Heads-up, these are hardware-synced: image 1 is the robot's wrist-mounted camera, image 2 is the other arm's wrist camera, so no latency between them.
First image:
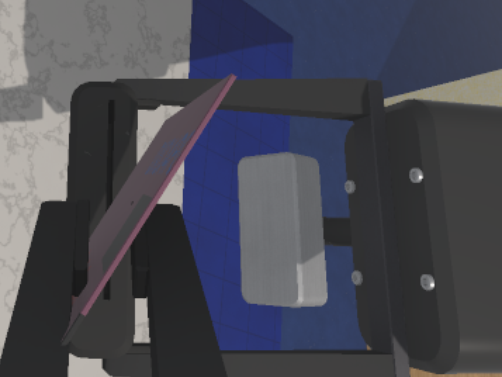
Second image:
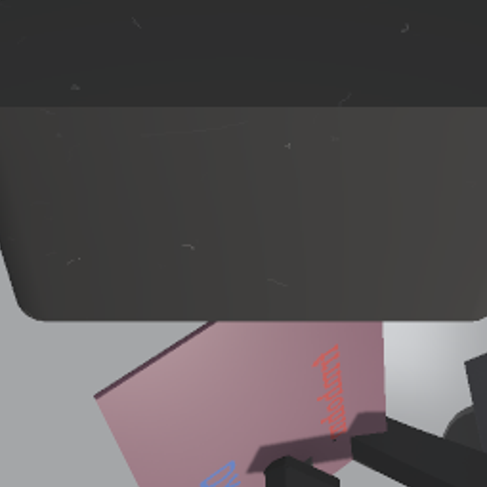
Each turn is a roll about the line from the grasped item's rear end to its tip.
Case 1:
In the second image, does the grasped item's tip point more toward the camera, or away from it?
Toward
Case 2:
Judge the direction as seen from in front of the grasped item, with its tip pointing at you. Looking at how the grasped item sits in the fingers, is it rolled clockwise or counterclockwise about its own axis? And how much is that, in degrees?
Counterclockwise, 32°
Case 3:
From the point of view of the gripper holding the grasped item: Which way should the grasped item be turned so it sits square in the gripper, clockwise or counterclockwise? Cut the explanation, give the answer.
Counterclockwise
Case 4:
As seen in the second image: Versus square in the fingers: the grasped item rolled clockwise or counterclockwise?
Counterclockwise
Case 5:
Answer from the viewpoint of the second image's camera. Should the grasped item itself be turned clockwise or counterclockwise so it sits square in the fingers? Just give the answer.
Clockwise
